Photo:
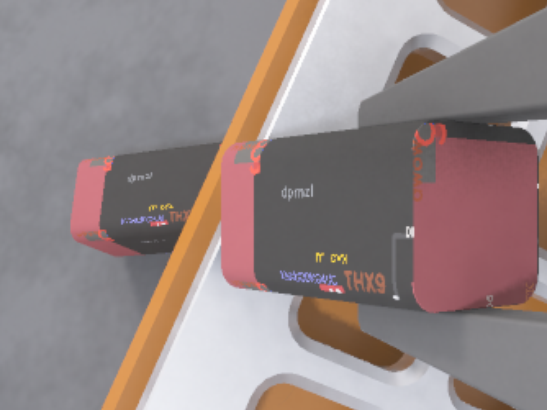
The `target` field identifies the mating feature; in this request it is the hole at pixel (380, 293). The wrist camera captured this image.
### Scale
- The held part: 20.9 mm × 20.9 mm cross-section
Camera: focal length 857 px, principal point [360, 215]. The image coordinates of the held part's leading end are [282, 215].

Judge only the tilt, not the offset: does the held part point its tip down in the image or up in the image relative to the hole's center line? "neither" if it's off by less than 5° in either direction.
neither
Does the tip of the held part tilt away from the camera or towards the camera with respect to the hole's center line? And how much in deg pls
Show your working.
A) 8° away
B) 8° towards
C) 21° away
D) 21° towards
If it were straight, the held part would be seen about 13° from end-on
It's seen about 34° from end-on
Its rear end leans 34 - 13 = 21° away from the camera, so its tip points towards the camera
Answer: D
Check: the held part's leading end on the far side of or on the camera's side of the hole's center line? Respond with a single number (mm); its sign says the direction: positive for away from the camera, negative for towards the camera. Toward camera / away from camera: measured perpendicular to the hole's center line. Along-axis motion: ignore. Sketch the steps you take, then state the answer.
Tip at [282, 215], hole at [380, 293]
Gap along the axis ≈ 4.9 mm
Pushed straight in, it lands at [274, 215]
Its miss has a component of 116.1 px towards the camera
Scale that way ≈ 6.11 px/mm
Offset = 116.1 / 6.11 = 19.0 mm
Answer: -19.0
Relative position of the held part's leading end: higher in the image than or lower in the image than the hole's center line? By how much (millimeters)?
9.5 mm higher
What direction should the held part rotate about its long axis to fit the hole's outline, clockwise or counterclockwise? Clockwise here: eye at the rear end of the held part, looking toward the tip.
clockwise
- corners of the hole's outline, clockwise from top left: [347, 202], [462, 257], [412, 381], [291, 331]
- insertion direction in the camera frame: [-0.32, 0.00, 0.95]
